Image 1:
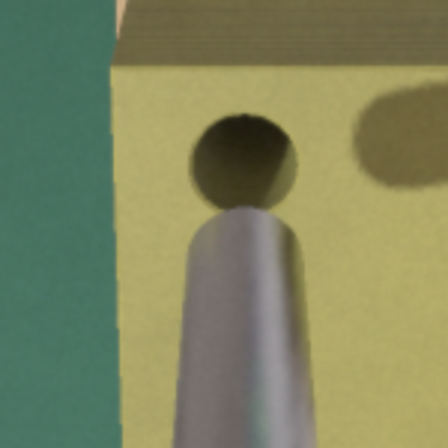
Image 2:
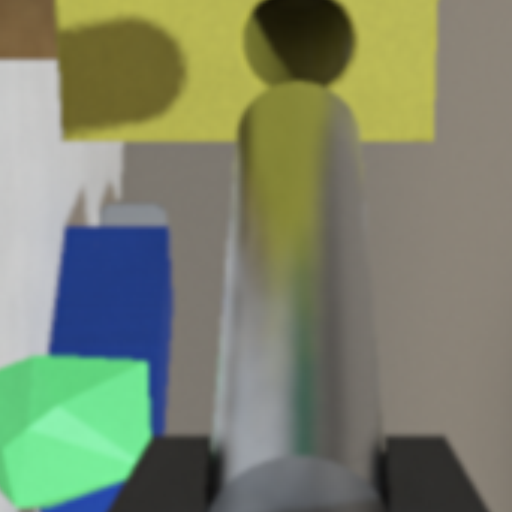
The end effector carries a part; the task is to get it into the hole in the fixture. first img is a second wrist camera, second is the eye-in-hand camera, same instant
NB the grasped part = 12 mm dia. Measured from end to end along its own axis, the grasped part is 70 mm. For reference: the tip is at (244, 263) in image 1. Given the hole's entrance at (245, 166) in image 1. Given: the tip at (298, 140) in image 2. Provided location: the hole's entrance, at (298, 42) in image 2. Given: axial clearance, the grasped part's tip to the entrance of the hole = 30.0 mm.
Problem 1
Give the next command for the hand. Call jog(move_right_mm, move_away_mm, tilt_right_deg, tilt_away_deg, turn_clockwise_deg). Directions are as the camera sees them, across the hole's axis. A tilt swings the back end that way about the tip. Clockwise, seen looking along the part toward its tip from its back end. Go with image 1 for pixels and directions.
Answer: jog(-0.1, -0.1, 0, 0, 0)
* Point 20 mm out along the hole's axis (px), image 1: (244, 227)
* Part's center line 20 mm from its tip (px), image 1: (244, 344)
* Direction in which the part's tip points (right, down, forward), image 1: [0.00, -0.43, 0.90]
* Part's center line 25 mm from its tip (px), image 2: (298, 247)
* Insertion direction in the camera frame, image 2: [0.00, -0.43, 0.90]
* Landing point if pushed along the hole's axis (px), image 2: (297, 41)
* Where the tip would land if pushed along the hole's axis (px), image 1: (245, 167)
